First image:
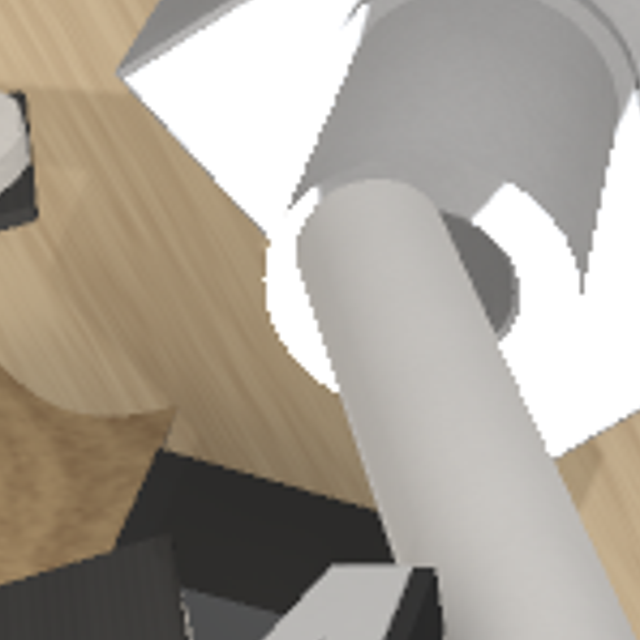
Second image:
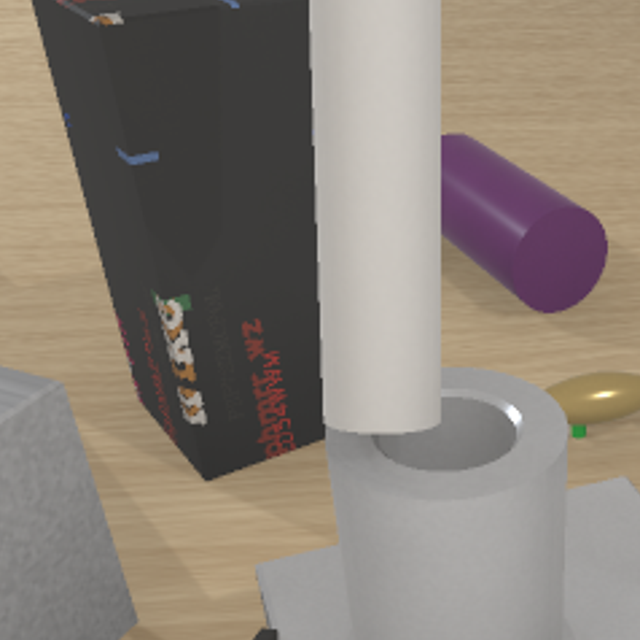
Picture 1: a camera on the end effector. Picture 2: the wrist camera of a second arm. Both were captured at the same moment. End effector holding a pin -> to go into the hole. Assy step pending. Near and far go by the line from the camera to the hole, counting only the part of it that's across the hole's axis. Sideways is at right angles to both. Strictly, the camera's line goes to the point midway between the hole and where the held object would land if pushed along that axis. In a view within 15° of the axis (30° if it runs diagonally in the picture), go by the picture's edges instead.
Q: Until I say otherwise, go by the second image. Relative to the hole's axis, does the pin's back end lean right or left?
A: right

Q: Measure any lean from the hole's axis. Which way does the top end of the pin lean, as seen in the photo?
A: Right

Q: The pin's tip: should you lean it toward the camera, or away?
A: away

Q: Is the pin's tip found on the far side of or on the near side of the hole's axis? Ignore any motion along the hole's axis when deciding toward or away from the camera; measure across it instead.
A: near side
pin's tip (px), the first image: (370, 245)
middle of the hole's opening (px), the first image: (423, 291)
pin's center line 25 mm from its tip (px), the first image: (428, 389)
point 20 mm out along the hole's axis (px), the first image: (381, 426)
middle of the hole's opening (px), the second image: (447, 427)
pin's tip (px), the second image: (382, 420)
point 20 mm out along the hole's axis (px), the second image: (437, 252)
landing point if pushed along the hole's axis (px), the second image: (384, 438)
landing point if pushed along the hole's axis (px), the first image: (375, 231)

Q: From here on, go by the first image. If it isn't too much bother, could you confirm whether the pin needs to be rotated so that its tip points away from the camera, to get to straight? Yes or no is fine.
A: No

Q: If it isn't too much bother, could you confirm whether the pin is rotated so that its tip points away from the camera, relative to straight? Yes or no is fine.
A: Yes

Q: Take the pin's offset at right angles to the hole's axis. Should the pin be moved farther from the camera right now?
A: Yes

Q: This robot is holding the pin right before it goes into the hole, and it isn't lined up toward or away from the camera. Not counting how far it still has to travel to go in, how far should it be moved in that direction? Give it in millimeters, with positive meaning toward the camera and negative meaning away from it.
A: -4.4 mm
